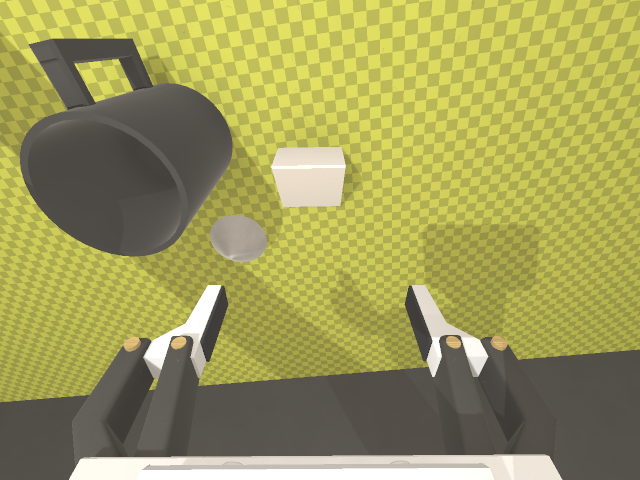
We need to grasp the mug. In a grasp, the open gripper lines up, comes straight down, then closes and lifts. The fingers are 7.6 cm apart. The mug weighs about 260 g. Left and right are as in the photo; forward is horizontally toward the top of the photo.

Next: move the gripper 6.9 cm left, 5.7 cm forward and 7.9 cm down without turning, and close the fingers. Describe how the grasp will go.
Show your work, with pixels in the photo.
Open fingertips: (115, 111) and (258, 112)
Their height above the table: 7.8 cm
Way in: a finger hits the mug at (83, 120).
Answer: A finger hits the mug on the way in.
